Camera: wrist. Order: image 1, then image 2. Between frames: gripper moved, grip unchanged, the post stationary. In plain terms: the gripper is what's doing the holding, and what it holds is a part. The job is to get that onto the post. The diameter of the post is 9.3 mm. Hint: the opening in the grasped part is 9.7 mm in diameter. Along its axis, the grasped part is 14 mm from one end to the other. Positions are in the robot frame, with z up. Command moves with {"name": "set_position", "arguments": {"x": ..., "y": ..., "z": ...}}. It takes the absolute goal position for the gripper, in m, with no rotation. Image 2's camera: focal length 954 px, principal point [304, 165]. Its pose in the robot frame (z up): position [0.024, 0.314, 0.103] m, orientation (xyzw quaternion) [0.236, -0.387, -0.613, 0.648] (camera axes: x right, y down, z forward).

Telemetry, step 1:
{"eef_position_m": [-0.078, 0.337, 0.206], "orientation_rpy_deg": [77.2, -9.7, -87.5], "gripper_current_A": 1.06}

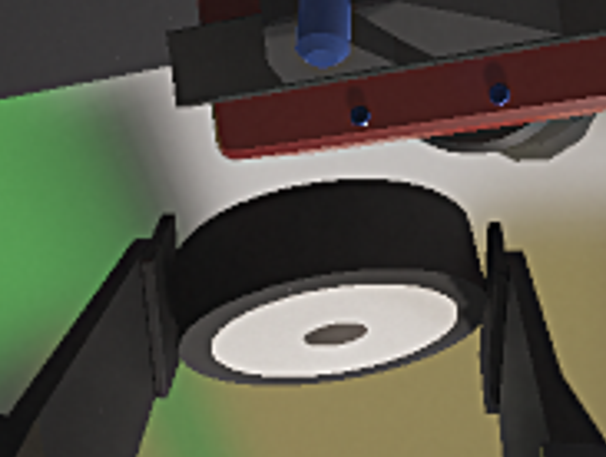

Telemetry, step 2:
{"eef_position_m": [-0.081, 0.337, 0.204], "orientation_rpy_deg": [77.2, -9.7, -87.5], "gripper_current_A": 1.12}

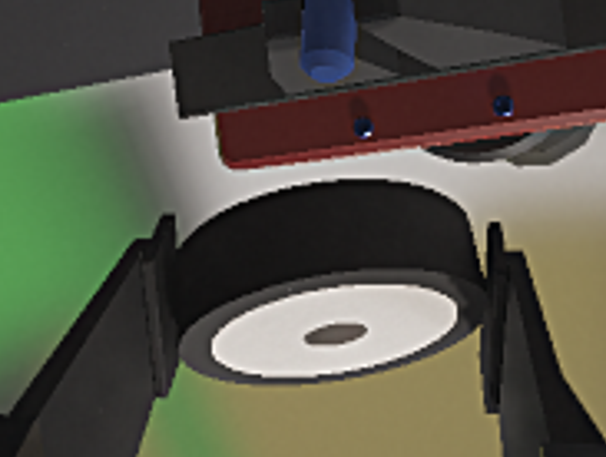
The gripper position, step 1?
[-0.078, 0.337, 0.206]

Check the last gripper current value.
1.12 A

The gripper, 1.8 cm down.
{"name": "set_position", "arguments": {"x": -0.081, "y": 0.337, "z": 0.186}}
